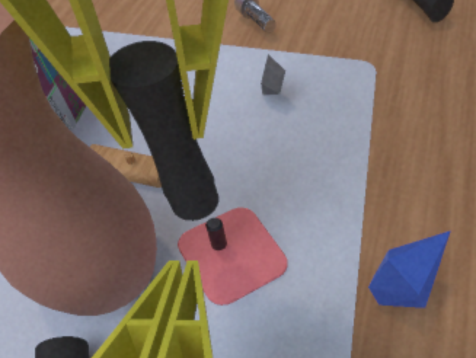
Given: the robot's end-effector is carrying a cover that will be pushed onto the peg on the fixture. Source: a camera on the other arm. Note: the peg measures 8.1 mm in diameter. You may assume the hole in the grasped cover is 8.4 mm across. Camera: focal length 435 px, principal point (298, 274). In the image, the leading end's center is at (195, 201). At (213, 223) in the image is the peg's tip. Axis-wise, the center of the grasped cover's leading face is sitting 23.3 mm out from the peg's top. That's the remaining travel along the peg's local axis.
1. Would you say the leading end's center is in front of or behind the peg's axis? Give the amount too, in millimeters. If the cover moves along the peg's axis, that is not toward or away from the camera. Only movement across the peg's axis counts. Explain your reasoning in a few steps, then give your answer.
Leading end at (195, 201), peg at (213, 223)
Gap along the axis ≈ 23.3 mm
Pushed straight on, it lands at (204, 233)
Its miss has a component of 7.8 px toward the viewer
Scale that way ≈ 1.75 px/mm
Offset = 7.8 / 1.75 = 4.5 mm
=> 4.5 mm in front
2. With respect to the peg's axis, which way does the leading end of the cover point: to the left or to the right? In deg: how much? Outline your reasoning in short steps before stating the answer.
Leading end at (195, 201)
50 mm back along its center line: (157, 102)
If it were straight, that would be at (166, 101)
The difference has a component of 9.1 px to the left
At about 3.24 px/mm, that's 9.1 / 3.24 = 2.8 mm
Its top leans asin(2.8 / 50) = 3° that way, so its leading end points to the right
=> 3 deg right
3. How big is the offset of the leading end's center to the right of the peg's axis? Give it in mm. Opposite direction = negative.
-5.4
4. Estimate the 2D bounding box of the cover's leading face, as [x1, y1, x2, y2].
[171, 183, 219, 221]
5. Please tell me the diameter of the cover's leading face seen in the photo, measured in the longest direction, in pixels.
48
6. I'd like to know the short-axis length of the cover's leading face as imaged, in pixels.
37
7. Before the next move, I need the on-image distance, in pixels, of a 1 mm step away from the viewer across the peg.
1.7
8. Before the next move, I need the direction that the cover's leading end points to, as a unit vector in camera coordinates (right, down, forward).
[0.03, 0.48, 0.88]
